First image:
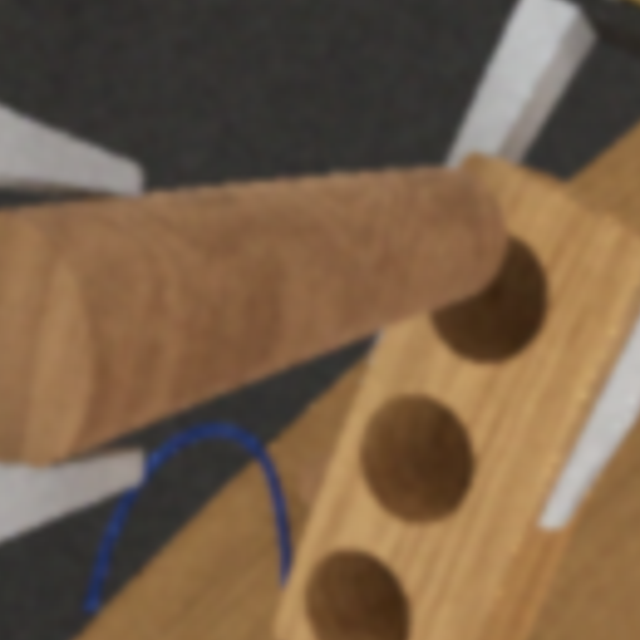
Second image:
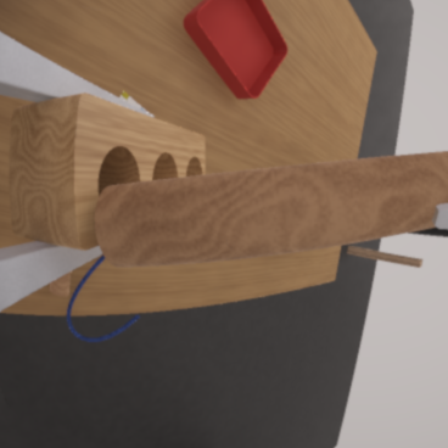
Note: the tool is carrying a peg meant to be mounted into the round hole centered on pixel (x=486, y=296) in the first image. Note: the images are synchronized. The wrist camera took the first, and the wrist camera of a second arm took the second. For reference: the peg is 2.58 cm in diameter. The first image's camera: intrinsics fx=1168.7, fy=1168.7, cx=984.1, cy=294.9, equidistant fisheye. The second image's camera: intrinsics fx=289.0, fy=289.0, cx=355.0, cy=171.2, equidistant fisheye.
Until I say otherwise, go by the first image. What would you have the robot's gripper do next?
Swing the peg's back end 9° up in the image and 3° farther from the camera, pivoting on its tip. Move the peg 11.0 mm down in the image and 9.3 mm closer to the camera. Then slide it straight in.
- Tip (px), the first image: [445, 233]
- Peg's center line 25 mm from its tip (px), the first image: [391, 246]
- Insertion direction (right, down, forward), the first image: [-0.02, 0.02, 1.00]
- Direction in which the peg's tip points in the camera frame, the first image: [-0.06, -0.13, 0.99]
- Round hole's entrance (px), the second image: [121, 185]
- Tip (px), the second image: [116, 226]
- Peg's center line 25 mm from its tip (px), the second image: [183, 220]
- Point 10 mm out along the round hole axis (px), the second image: [143, 185]
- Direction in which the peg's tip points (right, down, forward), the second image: [-0.95, 0.10, -0.28]
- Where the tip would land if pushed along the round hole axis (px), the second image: [111, 225]
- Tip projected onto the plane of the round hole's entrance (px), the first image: [450, 234]

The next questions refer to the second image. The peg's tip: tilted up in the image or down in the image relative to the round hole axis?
Down

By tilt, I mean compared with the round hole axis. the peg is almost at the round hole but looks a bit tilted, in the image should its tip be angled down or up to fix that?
its tip should be angled up.
